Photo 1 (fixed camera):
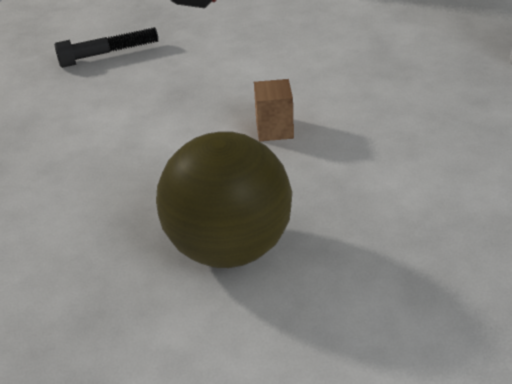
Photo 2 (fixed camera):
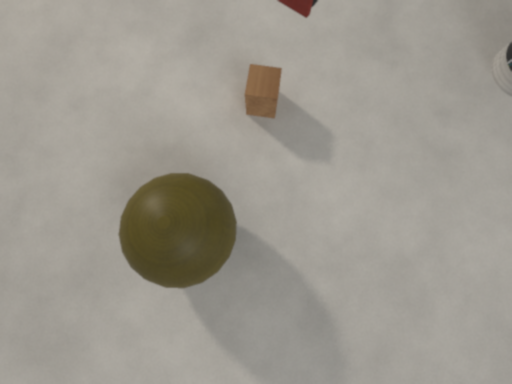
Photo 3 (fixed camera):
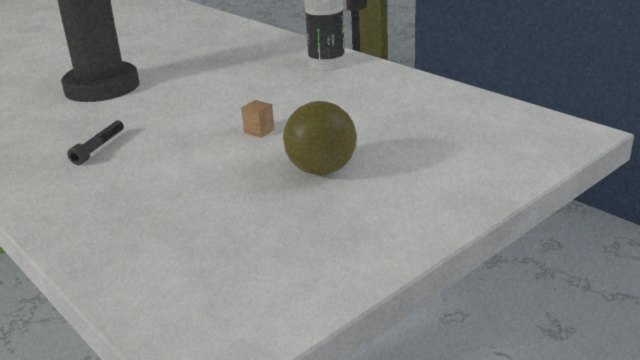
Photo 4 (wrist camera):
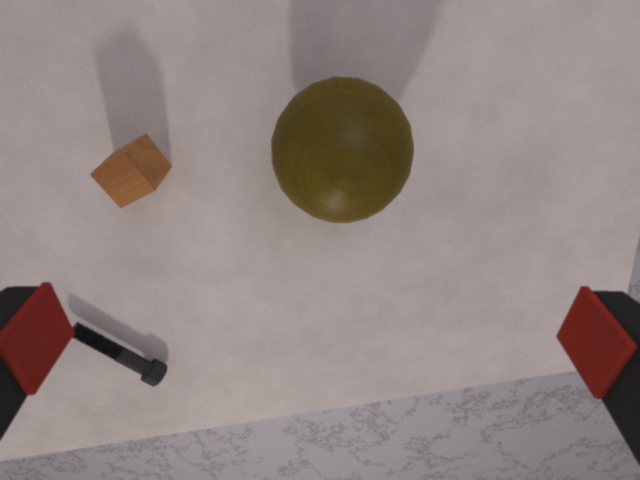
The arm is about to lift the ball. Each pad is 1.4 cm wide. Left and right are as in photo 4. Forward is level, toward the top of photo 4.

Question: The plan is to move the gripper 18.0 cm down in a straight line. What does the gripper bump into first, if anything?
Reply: The table
